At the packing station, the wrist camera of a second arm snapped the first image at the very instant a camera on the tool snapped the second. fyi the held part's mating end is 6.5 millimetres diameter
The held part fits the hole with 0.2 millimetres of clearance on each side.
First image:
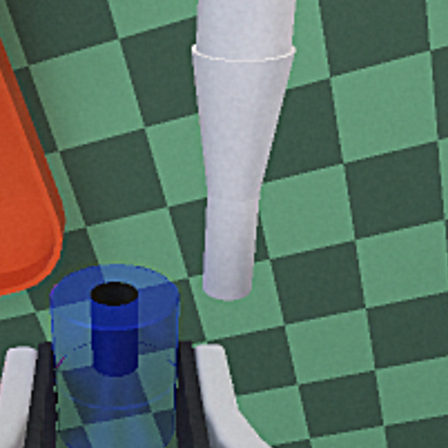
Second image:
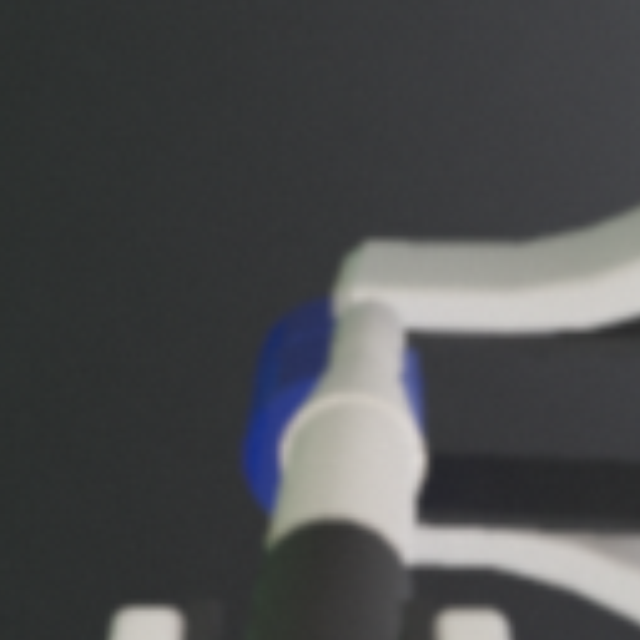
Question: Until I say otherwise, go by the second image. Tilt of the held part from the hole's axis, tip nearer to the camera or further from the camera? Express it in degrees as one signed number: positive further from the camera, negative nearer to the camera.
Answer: 0

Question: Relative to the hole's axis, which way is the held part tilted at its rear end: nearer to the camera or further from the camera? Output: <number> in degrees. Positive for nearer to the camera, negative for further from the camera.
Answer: 0

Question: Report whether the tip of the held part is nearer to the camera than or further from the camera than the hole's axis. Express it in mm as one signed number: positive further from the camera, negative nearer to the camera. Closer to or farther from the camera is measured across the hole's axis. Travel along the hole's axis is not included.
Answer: -15.2
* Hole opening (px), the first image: (114, 293)
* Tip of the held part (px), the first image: (226, 289)
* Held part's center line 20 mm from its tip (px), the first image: (236, 143)
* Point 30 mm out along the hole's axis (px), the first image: (111, 76)
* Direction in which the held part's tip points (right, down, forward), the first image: [0.02, 0.84, 0.55]
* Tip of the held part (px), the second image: (370, 329)
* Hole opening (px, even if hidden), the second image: (332, 460)
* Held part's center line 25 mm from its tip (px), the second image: (355, 431)
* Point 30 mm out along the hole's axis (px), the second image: (322, 599)
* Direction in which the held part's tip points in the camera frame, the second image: [0.12, -0.48, 0.87]
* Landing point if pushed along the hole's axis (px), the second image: (370, 320)
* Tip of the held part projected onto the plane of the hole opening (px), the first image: (225, 305)
